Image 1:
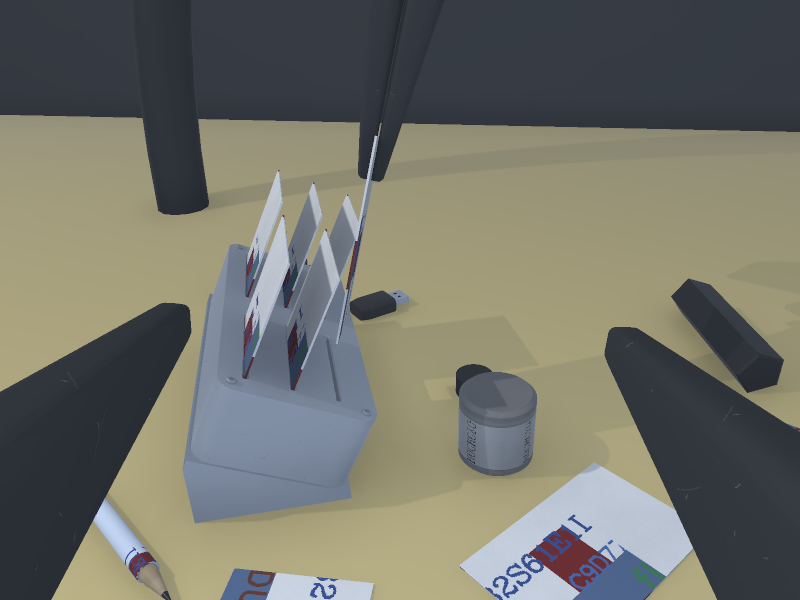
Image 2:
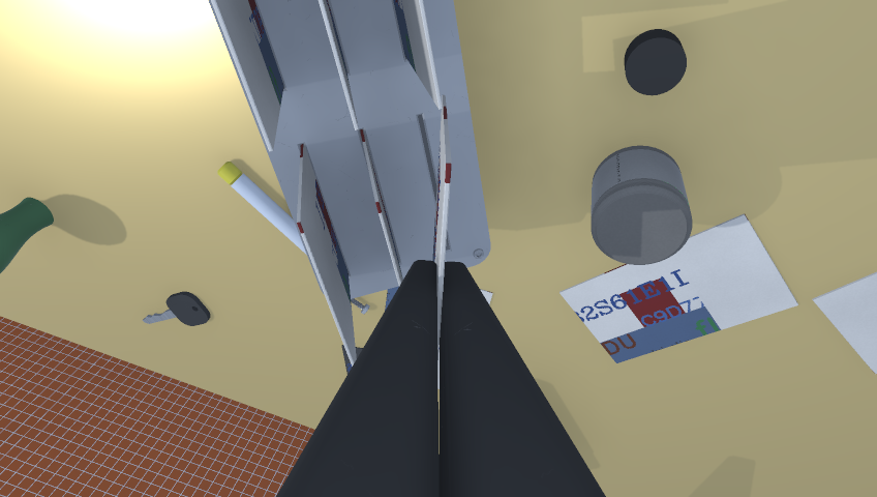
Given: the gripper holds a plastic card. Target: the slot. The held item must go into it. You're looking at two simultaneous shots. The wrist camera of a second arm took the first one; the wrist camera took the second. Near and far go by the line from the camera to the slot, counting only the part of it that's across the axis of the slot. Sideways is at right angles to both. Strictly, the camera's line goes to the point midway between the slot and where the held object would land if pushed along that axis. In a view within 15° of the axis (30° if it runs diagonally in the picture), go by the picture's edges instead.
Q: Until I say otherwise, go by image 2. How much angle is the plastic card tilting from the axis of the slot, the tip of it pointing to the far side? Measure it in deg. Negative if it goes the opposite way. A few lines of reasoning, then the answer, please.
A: Tip at (438, 181)
50 mm back along its center line: (438, 238)
If it were straight, that would be at (478, 265)
The difference has a component of 37.5 px to the near side
At about 3.39 px/mm, that's 37.5 / 3.39 = 11.1 mm
Its back end leans asin(11.1 / 50) = 13° that way, so its tip points to the far side
Answer: +13
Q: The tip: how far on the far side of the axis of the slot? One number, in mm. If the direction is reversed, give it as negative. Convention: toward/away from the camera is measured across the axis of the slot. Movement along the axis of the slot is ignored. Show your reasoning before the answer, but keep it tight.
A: Image 2: tip at (438, 181), slot at (435, 188)
Image 1: tip at (342, 327), slot at (332, 365)
Let g be the gap along the axis, d the offset away from image 2's camera, and s the offset to the right in image 2
s ≈ 2.1 mm
In image 2 it looks -1.7 mm out along the axis: 0.47 g + 0.88 d - 0.01 s = -1.7
In image 1 it looks 17.7 mm out along the axis: 0.88 g - 0.41 d + 0.23 s = 17.7
Solving: g = 15.0 mm, d = -9.9 mm
Answer: -9.9
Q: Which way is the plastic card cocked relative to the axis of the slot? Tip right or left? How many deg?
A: right, 7°
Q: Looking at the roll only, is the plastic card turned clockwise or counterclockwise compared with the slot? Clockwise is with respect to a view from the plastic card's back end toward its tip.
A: clockwise
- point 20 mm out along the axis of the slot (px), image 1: (348, 328)
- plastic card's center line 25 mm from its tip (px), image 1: (352, 274)
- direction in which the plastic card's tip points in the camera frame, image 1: [-0.20, 0.95, 0.22]
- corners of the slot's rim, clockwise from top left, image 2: (418, 118), (422, 117), (449, 248), (445, 249)
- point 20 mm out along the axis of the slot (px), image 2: (446, 214)
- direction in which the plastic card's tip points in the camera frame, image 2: [0.00, -0.39, 0.92]
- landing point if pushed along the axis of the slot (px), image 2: (430, 162)
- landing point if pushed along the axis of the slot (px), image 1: (330, 354)
